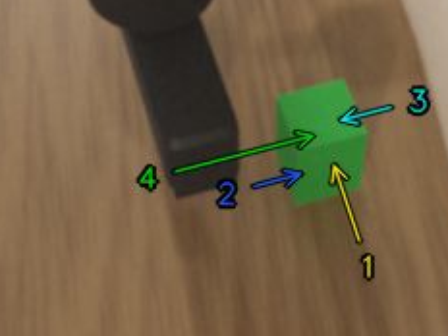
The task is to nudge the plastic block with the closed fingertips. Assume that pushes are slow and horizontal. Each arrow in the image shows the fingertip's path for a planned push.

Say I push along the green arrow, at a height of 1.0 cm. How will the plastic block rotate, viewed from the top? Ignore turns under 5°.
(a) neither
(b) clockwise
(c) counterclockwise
b
